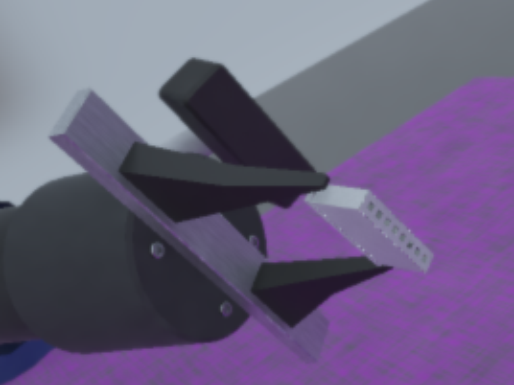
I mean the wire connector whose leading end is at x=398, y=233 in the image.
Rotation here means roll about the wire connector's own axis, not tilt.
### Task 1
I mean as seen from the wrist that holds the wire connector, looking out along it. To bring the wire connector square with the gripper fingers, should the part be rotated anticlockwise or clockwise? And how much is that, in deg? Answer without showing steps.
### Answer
5° anticlockwise
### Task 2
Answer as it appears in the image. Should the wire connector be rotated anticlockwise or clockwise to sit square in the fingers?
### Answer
clockwise
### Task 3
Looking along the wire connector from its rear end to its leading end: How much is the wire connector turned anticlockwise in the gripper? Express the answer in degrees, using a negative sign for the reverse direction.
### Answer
-5
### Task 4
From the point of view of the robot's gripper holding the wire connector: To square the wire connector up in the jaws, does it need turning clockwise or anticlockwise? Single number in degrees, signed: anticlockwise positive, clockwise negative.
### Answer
5
